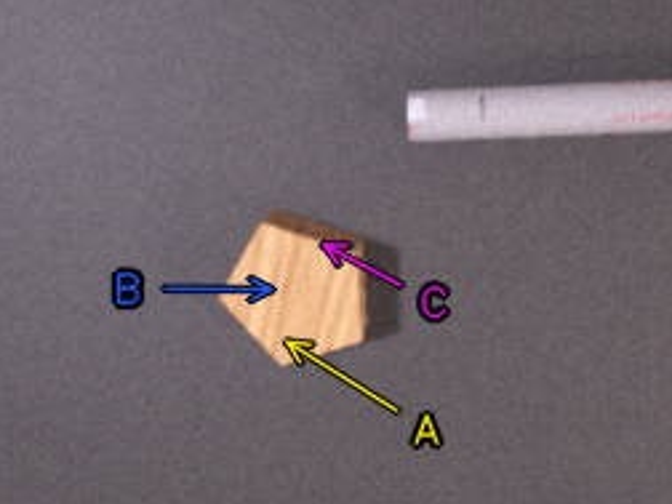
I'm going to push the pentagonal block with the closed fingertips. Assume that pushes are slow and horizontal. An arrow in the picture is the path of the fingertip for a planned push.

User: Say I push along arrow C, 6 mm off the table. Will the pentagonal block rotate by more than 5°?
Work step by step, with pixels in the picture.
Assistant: The push goes from [400, 285] to [324, 245].
In the picture, it goes mostly left.
The center of mass is at [300, 289]. Projected to the push's height, it's at [302, 285].
The push's line passes above the center of mass.
Pushing left, above the center of mass, turns it counterclockwise.
Answer: Yes
